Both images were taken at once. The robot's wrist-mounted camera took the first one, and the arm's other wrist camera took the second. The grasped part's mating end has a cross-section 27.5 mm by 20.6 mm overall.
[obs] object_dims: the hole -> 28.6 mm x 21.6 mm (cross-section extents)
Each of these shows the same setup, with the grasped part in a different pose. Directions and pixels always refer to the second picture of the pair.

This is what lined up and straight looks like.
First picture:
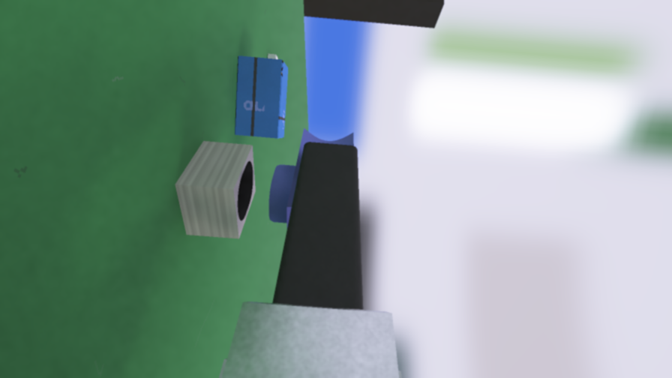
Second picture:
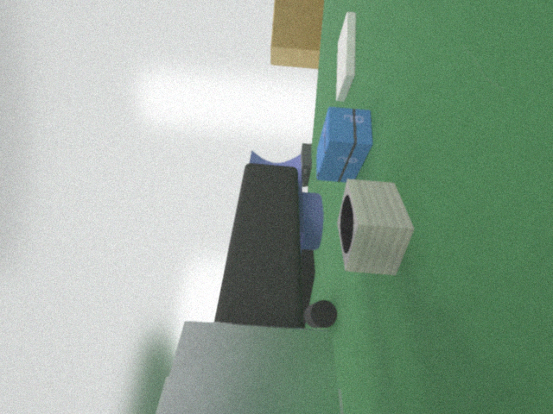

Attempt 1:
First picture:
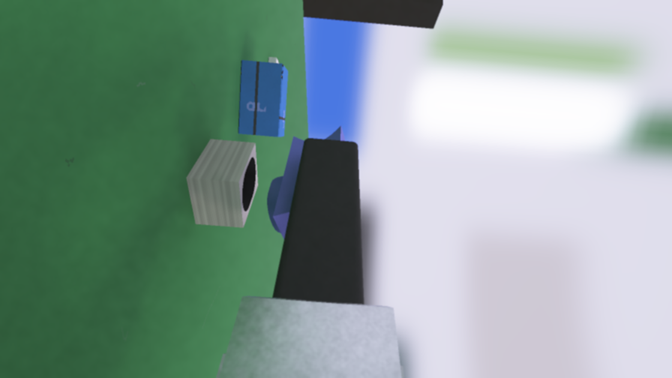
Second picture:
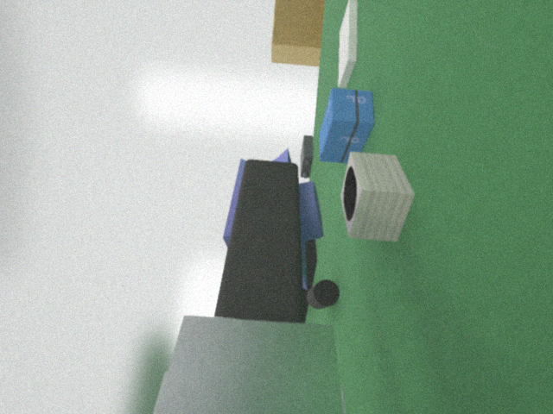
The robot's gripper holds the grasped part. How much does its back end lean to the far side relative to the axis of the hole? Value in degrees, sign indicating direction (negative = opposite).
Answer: 11
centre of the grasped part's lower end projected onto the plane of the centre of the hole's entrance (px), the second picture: (354, 211)

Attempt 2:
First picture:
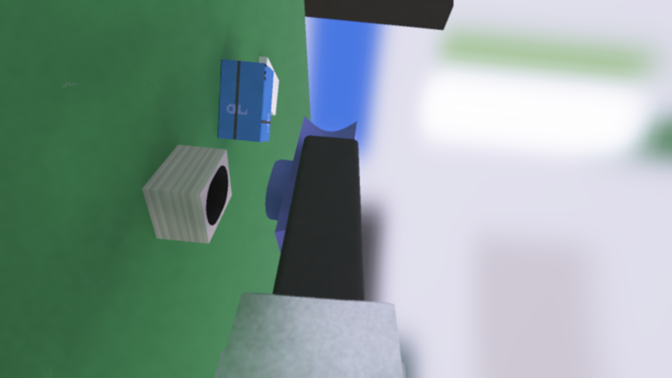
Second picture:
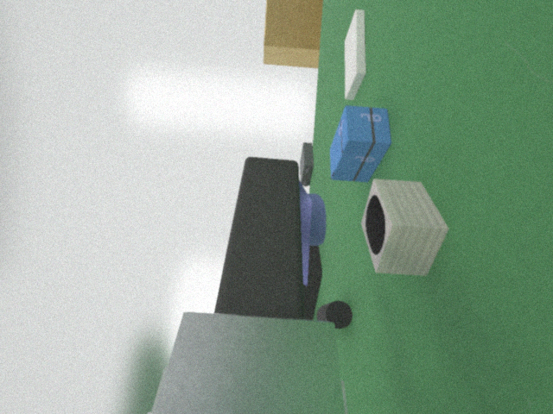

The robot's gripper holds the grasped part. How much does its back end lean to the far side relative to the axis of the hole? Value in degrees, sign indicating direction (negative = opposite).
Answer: -2
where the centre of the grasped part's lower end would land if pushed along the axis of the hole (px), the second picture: (371, 222)

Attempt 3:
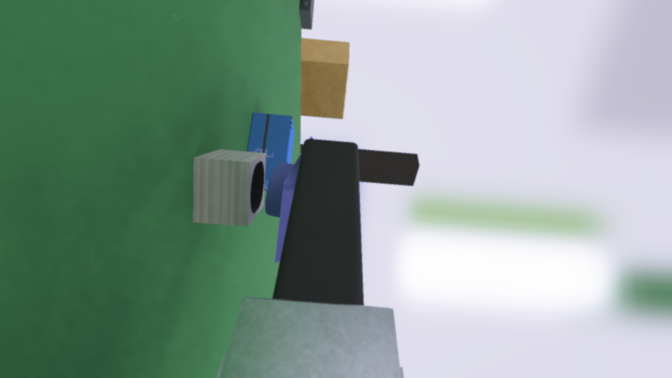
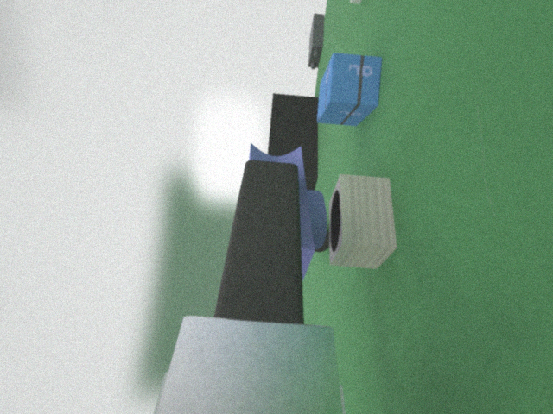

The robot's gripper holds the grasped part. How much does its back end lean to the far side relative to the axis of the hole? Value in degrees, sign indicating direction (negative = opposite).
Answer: -6
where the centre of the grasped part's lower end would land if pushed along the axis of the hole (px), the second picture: (334, 220)

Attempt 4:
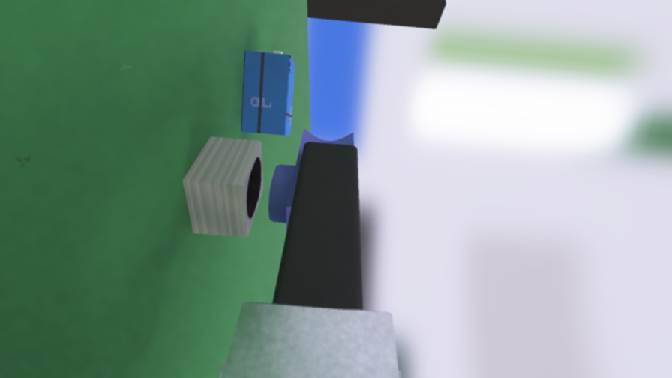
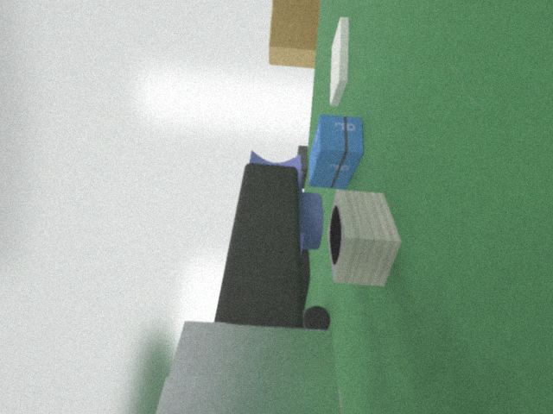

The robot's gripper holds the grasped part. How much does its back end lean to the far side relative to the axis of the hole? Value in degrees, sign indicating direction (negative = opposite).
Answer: 0
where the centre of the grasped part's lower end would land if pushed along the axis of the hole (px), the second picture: (336, 222)

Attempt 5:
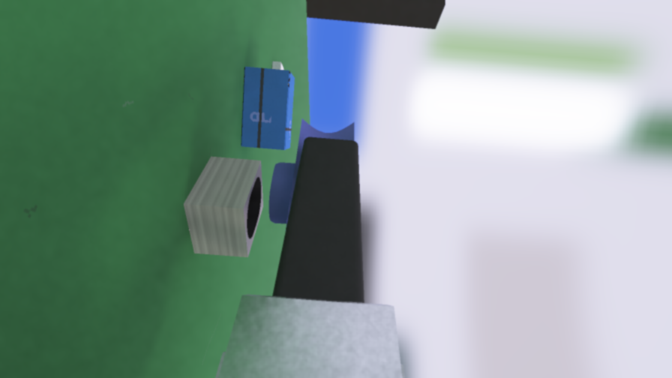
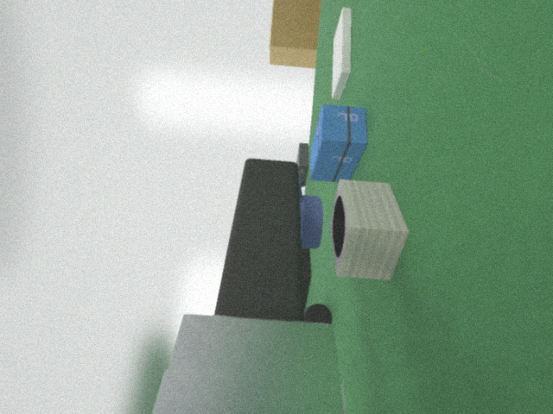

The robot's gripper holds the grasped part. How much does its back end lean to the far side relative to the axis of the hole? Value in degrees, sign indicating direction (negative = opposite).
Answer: 1
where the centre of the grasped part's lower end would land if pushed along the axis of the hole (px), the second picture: (335, 223)
